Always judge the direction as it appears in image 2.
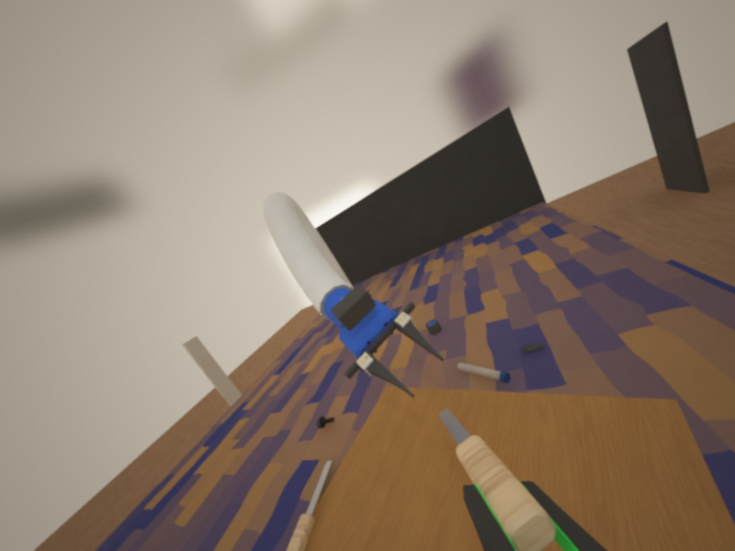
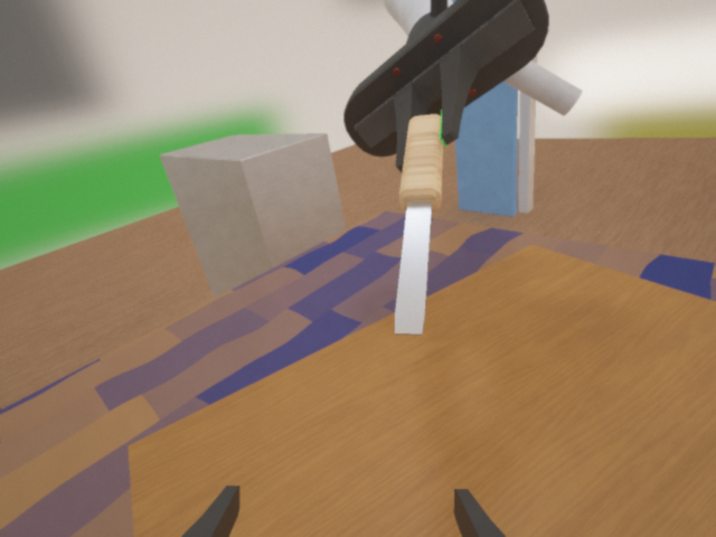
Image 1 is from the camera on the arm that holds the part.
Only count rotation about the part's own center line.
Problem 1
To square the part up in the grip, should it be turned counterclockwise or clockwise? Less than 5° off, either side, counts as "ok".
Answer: Counterclockwise
